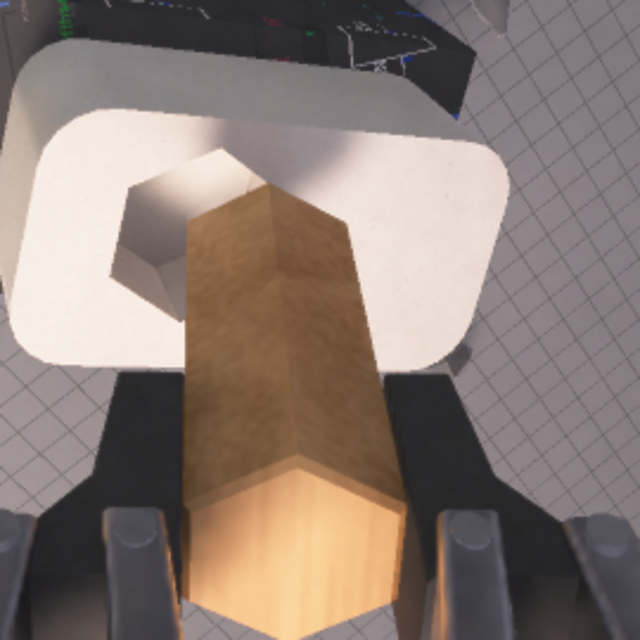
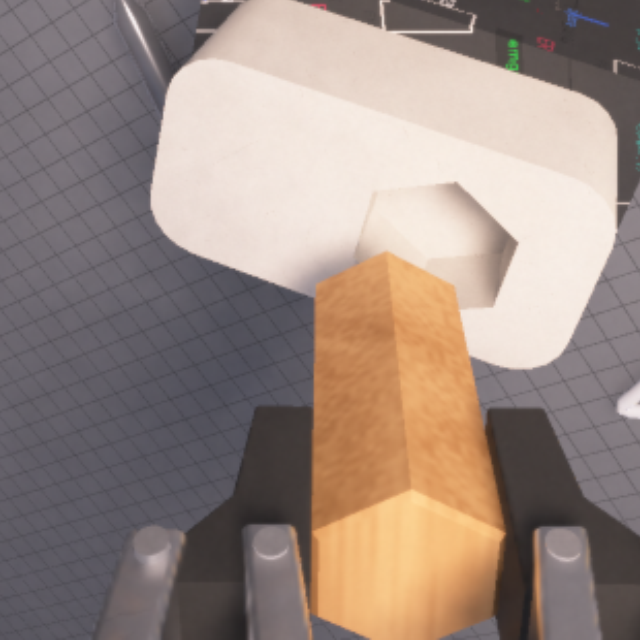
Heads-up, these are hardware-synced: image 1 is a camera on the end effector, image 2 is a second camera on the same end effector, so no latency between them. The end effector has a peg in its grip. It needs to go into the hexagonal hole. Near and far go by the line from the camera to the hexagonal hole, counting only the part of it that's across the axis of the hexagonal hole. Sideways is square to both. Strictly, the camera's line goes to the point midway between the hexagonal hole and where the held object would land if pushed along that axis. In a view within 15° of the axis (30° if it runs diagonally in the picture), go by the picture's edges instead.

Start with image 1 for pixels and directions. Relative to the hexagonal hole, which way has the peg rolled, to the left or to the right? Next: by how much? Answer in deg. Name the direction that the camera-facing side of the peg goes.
left, 13°

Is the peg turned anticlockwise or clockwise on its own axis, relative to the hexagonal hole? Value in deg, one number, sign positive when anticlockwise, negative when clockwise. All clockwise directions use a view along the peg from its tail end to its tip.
13

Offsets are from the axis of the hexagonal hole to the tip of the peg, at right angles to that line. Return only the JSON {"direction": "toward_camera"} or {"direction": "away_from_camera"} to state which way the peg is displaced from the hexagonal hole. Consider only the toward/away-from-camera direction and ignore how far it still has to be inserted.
{"direction": "toward_camera"}

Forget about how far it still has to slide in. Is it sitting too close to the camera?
Yes

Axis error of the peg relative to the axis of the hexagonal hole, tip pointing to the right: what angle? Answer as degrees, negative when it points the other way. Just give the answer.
16

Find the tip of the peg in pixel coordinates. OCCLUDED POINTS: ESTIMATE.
(265, 257)

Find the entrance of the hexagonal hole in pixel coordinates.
(200, 237)

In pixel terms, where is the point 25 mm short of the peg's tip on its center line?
(274, 359)

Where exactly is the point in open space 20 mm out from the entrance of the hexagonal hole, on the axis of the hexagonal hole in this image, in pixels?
(232, 298)

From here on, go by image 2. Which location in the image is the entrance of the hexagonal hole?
(433, 250)

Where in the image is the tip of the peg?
(383, 315)

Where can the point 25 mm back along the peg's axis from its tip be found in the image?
(391, 405)

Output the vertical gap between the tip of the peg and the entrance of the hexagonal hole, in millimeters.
17 mm

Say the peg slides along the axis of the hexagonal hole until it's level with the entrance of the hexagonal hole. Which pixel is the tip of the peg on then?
(400, 263)

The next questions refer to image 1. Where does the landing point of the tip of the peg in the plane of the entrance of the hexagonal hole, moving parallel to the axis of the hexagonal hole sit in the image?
(235, 209)
